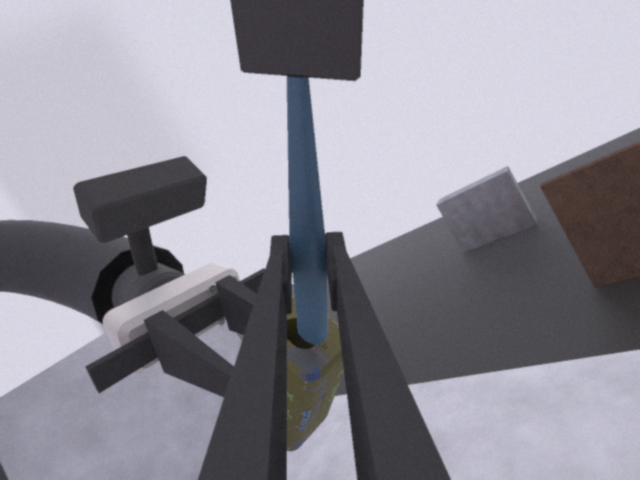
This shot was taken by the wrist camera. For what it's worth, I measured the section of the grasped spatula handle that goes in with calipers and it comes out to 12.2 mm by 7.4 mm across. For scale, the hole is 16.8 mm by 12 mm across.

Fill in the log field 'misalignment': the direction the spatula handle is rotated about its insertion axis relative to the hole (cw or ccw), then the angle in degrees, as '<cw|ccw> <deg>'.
ccw 15.9

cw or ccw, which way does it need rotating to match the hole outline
cw

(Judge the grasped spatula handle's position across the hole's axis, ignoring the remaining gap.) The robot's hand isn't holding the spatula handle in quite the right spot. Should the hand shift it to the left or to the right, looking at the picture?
It should shift it to the left.

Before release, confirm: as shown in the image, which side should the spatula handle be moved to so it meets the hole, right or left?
Left

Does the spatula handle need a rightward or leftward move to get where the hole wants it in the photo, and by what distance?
Leftward, 6.0 mm

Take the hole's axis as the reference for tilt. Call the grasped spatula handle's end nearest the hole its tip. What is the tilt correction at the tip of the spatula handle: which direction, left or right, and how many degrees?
Left, 11.2°

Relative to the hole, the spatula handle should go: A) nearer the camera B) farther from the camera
B

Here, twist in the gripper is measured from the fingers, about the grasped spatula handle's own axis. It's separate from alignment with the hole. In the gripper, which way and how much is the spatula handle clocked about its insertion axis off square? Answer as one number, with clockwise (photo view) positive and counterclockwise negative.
28.7°

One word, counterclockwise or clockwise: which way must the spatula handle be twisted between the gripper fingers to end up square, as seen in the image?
counterclockwise
